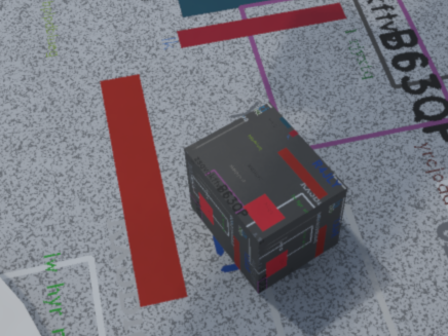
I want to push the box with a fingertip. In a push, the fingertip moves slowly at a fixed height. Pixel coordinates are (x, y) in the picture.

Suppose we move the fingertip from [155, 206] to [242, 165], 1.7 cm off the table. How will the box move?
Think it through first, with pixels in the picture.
In the picture, it goes mostly right.
The center of mass is at [263, 197]. Projected to the push's height, it's at [263, 209].
The push's line passes above the center of mass.
Pushing right, above the center of mass, turns it clockwise.
Answer: It slides, and turns clockwise by about 40° (seen from above).
